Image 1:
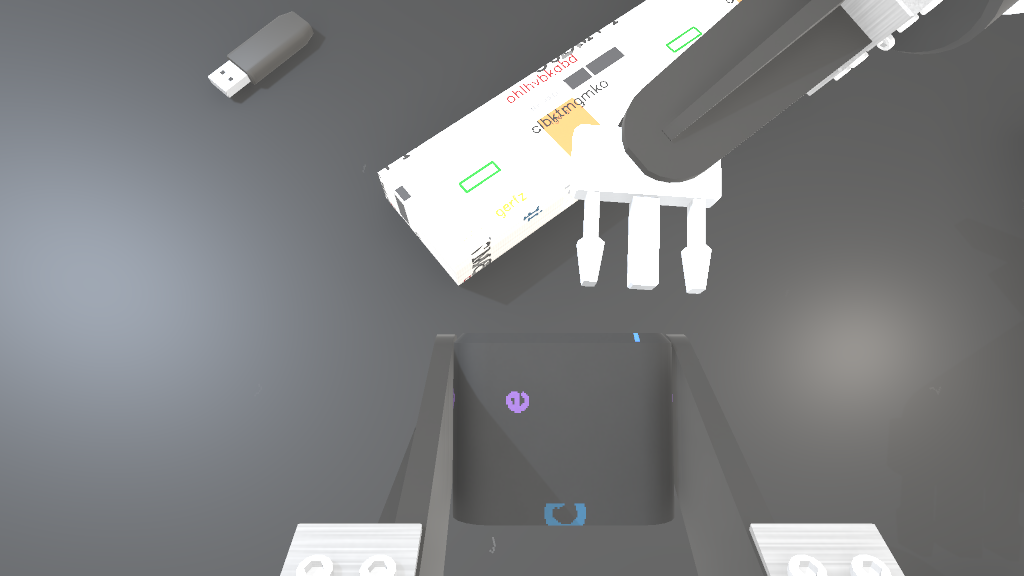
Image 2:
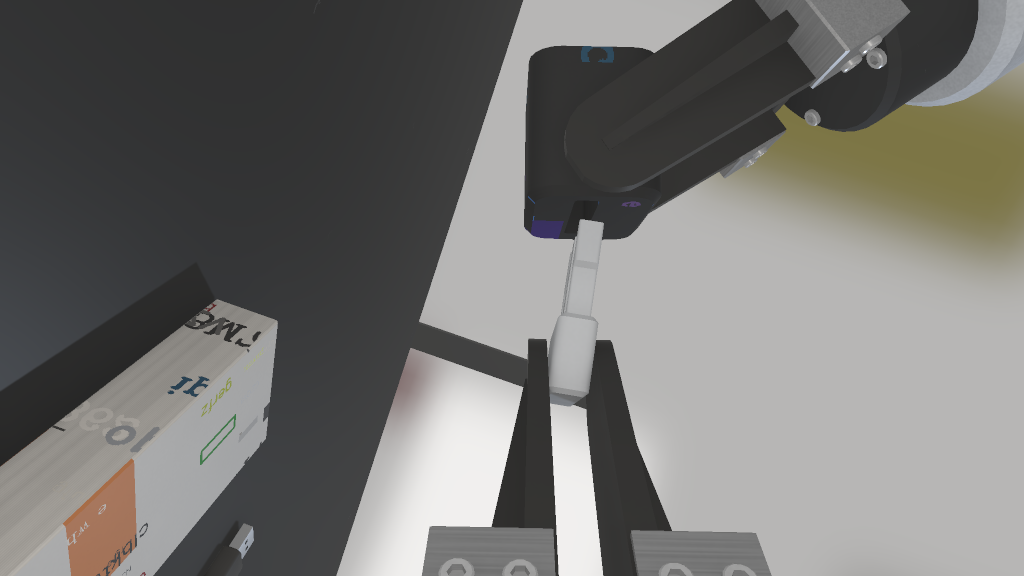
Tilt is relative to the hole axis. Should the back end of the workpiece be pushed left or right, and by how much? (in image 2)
Right, 8.1°

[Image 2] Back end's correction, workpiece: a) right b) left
a

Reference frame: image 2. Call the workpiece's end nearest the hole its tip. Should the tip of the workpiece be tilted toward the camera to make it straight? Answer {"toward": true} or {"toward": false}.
{"toward": true}

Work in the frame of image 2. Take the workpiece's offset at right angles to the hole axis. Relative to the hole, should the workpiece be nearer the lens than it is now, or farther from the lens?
Farther

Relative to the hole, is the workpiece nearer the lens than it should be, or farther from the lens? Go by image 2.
Nearer

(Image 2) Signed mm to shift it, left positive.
1 mm

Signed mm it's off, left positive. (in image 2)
-1 mm
